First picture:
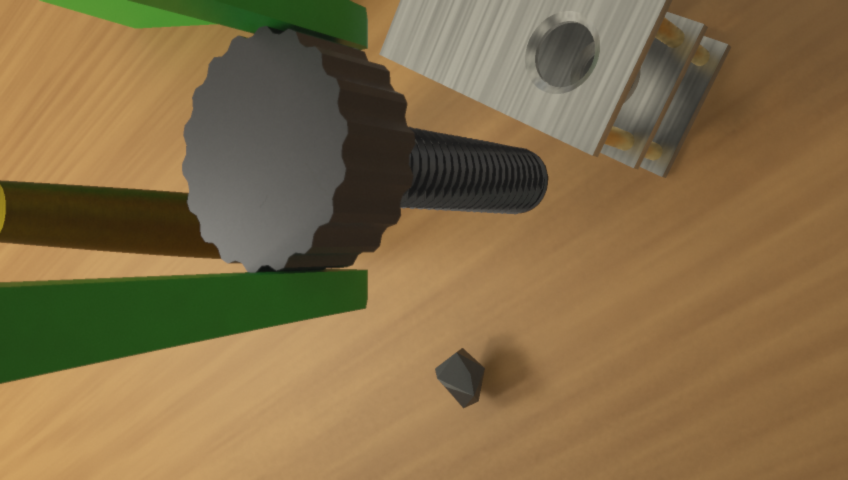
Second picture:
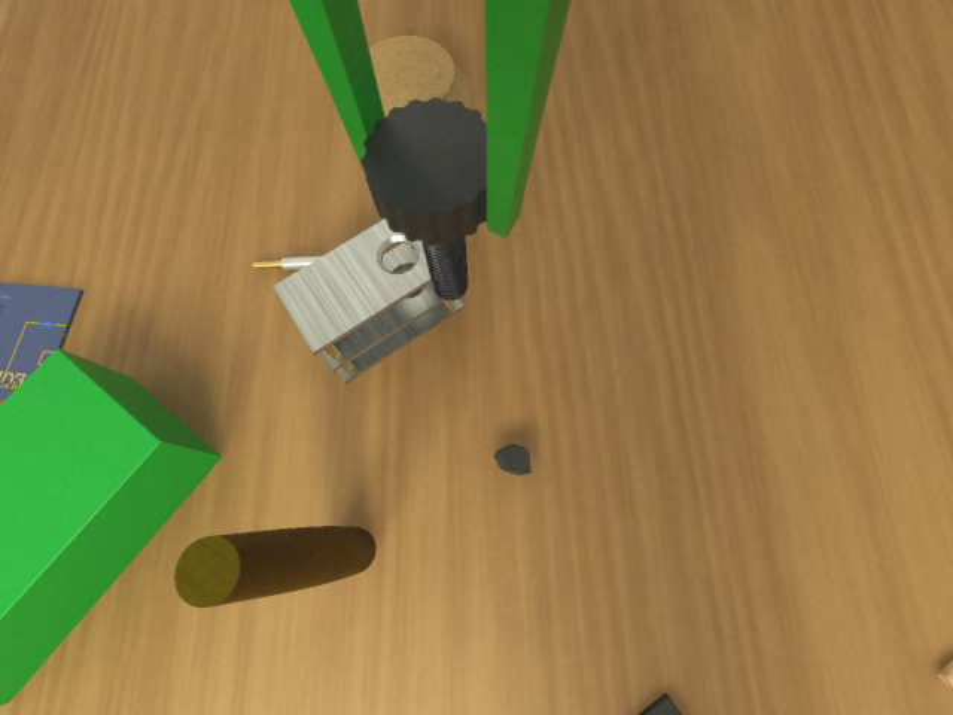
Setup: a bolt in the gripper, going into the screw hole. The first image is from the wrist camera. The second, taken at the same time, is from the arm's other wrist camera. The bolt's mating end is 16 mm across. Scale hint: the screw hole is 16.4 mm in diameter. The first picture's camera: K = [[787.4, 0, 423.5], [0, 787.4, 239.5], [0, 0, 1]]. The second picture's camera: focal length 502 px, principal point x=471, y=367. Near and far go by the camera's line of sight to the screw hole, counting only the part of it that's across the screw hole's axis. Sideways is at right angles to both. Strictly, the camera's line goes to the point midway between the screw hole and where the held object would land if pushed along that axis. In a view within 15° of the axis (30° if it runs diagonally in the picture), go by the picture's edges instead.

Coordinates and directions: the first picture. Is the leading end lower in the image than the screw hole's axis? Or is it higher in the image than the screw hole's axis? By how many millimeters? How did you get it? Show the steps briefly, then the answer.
Leading end at x=520, y=181, screw hole at x=561, y=52
Gap along the axis ≈ 8.8 mm
Pushed straight in, it lands at x=538, y=185
Its miss has a component of 132.5 px toward the bottom of the picture
Scale that way ≈ 4.13 px/mm
Offset = 132.5 / 4.13 = 32.1 mm
Final answer: 32.1 mm lower
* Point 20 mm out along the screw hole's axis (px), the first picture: x=520, y=31
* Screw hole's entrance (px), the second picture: x=398, y=254
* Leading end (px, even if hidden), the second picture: x=450, y=284
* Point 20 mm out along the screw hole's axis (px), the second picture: x=388, y=230
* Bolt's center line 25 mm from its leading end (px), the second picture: x=446, y=256
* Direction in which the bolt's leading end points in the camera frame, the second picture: [0.02, 0.28, 0.96]
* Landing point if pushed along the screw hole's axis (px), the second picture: x=452, y=294
